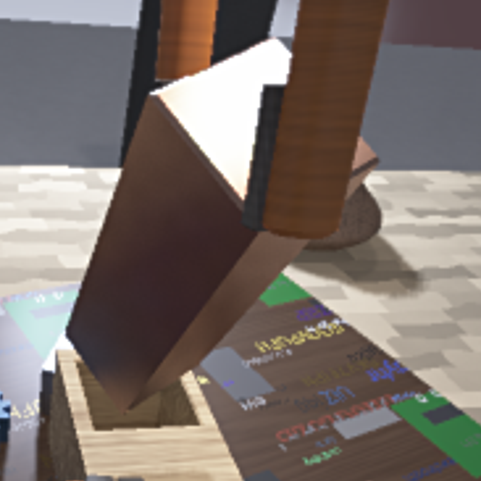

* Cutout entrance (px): (135, 390)
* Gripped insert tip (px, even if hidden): (131, 351)
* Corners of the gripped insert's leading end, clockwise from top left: (67, 336), (139, 294), (193, 365), (122, 412)
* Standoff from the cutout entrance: 22.5 mm
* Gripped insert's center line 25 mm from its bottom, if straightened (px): (141, 296)
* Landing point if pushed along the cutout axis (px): (123, 395)
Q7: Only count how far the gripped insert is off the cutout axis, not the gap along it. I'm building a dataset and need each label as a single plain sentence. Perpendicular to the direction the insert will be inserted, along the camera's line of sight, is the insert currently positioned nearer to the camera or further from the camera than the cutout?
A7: It is positioned nearer to the camera.
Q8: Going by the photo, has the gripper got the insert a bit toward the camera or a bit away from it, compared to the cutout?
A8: A bit toward the camera, 4.5 mm.
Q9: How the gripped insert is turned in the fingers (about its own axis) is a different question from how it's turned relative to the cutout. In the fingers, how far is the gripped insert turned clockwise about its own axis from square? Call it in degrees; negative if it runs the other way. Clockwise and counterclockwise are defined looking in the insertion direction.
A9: -30.4
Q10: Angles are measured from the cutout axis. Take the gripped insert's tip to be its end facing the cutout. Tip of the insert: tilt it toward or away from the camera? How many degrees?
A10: Toward, 27.1°
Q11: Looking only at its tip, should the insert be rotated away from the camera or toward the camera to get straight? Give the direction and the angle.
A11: Toward the camera, 27.1°
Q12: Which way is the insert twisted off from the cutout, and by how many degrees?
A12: Counterclockwise, 29.8°
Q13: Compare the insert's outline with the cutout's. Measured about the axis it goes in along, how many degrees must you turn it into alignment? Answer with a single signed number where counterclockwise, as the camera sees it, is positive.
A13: -29.8 degrees
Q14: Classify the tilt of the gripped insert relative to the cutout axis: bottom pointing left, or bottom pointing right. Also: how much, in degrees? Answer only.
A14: Left, 10.2 degrees
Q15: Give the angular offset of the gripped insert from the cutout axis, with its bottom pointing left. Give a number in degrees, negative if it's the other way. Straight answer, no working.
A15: 10.2
